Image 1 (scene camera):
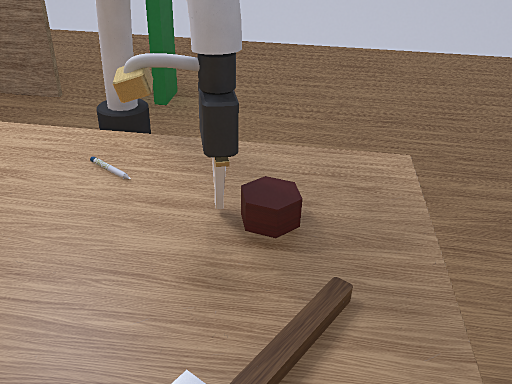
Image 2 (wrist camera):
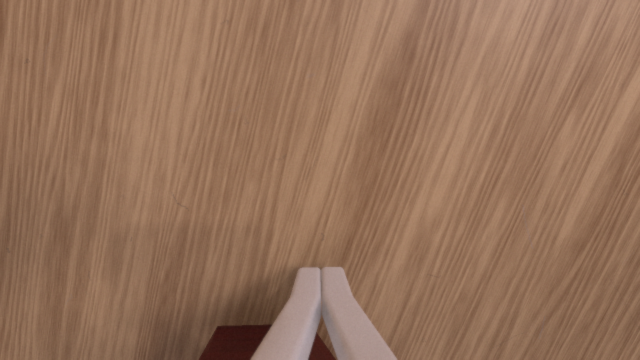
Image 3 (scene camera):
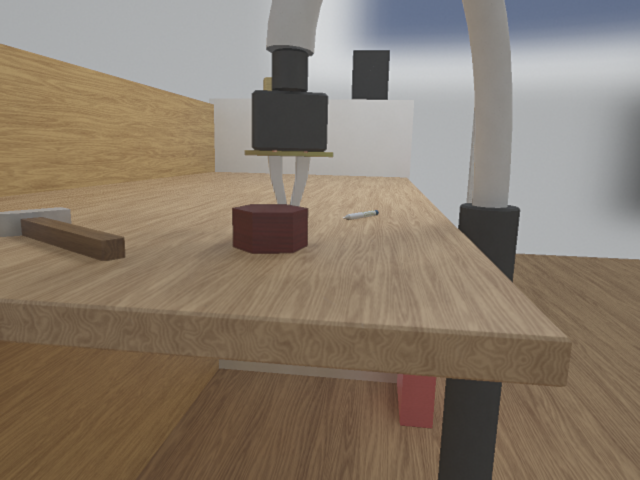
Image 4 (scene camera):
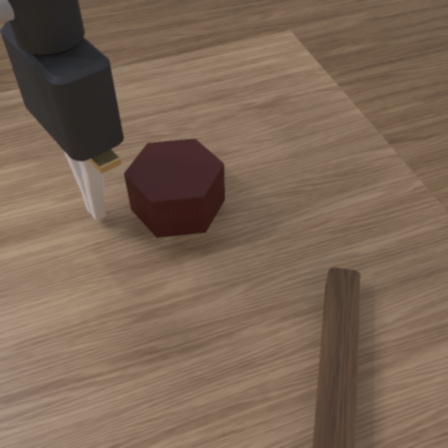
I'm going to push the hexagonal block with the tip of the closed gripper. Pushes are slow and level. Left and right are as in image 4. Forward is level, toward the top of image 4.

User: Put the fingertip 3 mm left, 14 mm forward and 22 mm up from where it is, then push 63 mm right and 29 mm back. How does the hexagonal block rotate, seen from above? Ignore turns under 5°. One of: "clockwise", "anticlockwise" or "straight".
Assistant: anticlockwise
